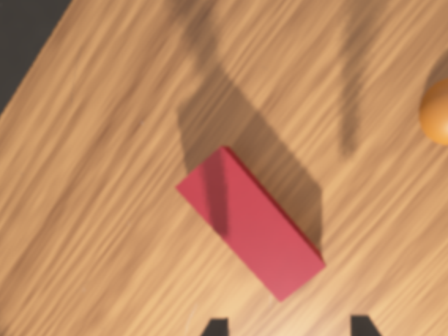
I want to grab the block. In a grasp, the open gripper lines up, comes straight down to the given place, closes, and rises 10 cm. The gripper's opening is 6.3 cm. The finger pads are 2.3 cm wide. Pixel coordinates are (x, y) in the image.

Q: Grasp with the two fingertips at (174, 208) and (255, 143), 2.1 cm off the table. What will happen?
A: It's held firmly, and lifts cleanly.
